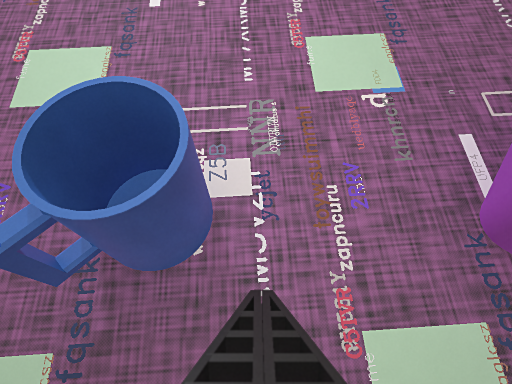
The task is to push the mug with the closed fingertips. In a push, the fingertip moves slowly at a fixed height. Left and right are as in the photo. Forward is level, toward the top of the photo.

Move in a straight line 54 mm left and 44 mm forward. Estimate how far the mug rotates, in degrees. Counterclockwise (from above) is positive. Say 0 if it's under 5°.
0

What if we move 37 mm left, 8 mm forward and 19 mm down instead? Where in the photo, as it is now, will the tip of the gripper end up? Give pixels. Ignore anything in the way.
(183, 287)

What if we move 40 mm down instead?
(260, 311)

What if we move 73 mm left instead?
(84, 300)

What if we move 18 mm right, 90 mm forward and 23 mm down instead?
(289, 148)
